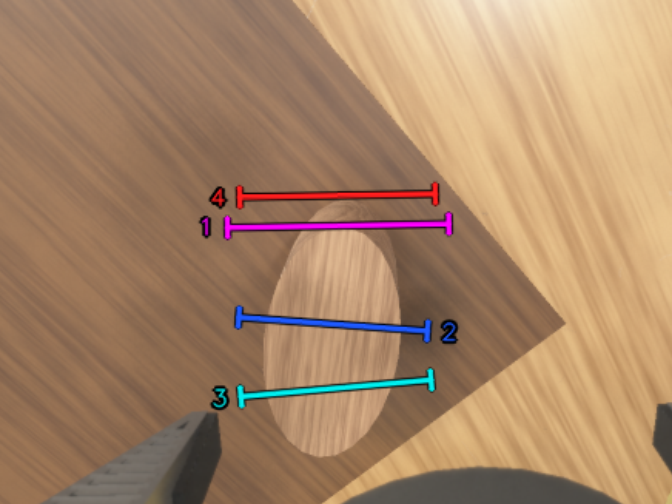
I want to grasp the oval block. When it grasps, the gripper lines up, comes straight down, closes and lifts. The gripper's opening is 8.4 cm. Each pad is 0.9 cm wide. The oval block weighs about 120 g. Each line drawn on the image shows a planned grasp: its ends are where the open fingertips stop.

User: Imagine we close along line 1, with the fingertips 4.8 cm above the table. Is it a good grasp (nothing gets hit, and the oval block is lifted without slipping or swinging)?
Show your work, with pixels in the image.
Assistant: Open fingertips: (227, 227) and (448, 223)
Way in: clear.
Between the pads: nothing. They close 0.4 cm short of it.
Answer: No.
